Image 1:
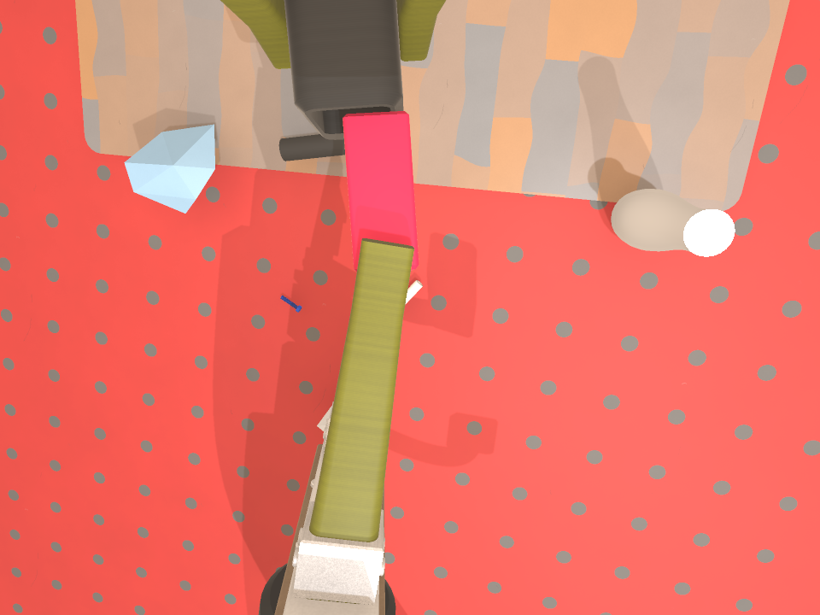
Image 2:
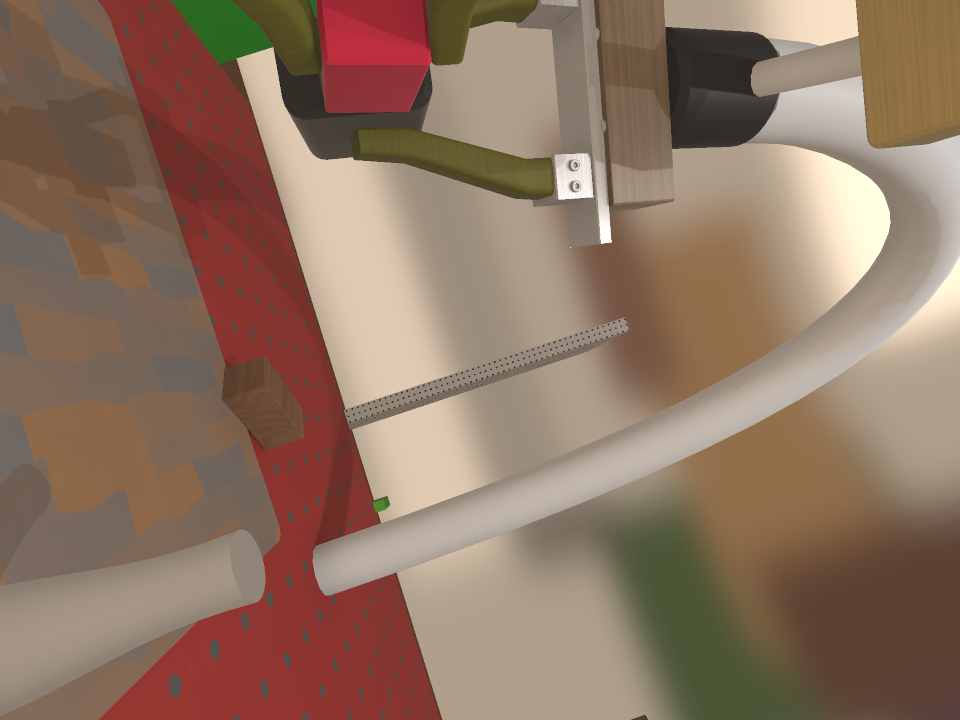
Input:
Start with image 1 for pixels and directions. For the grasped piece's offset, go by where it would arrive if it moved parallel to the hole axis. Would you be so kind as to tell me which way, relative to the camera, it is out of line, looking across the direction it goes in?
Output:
Away from the camera

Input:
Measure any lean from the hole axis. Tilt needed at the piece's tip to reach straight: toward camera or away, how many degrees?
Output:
Toward, 4.4°

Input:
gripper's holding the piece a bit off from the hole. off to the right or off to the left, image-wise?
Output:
to the right
